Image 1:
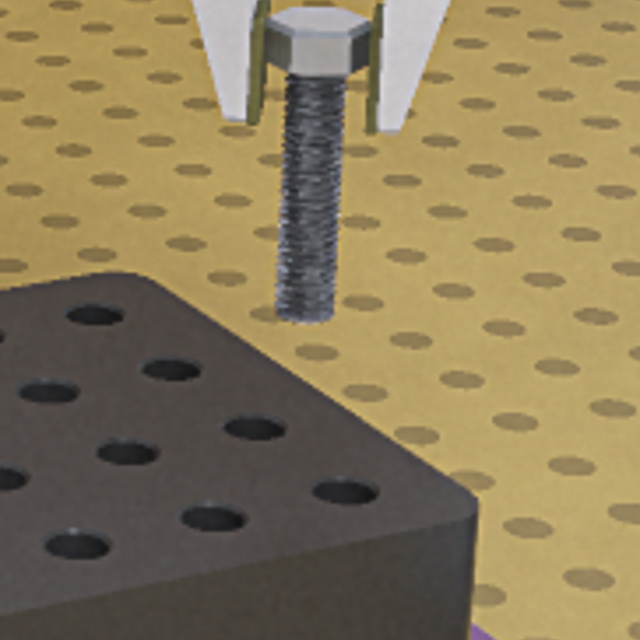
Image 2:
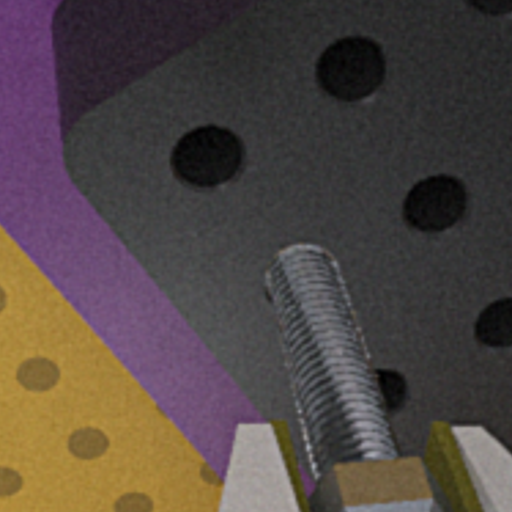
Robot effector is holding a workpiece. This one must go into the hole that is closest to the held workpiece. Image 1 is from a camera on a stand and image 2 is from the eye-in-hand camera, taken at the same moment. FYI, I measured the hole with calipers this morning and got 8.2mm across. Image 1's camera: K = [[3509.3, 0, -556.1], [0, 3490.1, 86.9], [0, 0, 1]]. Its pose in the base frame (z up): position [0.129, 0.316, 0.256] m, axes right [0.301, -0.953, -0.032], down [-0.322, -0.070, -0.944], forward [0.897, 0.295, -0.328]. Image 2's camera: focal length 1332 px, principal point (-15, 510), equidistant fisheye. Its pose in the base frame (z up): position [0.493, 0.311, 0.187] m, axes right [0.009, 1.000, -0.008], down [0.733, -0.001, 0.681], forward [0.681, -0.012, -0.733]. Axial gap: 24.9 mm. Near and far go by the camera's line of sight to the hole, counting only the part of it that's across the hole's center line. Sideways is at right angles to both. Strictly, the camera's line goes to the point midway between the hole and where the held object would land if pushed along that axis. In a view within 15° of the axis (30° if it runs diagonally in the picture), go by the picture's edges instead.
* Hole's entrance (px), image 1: (344, 489)
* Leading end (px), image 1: (303, 314)
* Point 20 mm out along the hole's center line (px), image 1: (352, 352)
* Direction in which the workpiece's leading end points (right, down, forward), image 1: [0.02, 0.96, 0.29]
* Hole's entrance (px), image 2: (209, 159)
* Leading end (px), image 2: (301, 273)
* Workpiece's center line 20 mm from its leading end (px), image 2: (338, 399)
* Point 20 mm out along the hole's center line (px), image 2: (233, 248)
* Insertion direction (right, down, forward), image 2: [0.01, -0.68, 0.73]
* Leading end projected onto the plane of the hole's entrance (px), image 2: (262, 159)
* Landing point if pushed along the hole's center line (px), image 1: (294, 485)

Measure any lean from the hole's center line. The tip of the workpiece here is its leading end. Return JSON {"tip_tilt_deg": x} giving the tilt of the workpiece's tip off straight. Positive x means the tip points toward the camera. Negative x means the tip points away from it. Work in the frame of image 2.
{"tip_tilt_deg": 2.0}

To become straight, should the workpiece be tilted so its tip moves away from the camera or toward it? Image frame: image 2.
It should be tilted so its tip moves away from the camera.

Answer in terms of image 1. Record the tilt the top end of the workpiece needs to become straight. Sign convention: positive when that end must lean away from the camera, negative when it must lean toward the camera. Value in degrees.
-2.1°

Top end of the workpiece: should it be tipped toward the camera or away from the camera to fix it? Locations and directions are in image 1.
toward
